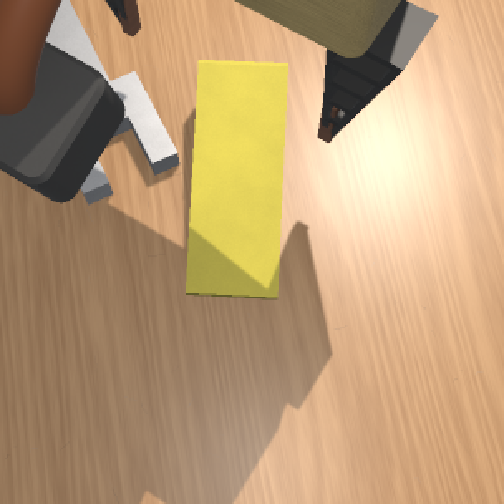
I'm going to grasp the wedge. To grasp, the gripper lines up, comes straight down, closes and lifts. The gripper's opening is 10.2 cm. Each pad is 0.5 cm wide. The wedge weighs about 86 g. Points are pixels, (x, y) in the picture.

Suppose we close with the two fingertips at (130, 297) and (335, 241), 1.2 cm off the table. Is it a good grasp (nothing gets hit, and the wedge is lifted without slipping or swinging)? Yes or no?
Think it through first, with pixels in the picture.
Way in: clear.
Between the pads: nothing. They close 0.3 cm short of it.
Answer: No
